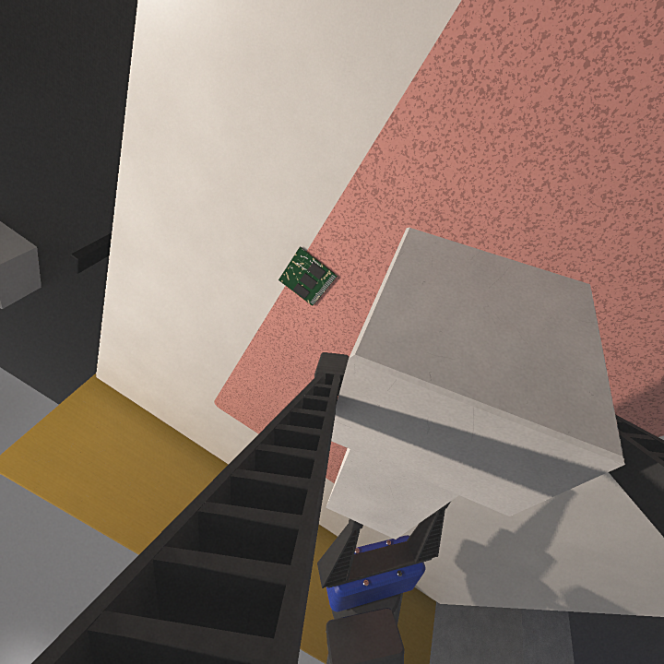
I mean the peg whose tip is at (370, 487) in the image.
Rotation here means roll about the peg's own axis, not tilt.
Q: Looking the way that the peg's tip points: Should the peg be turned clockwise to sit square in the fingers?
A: no
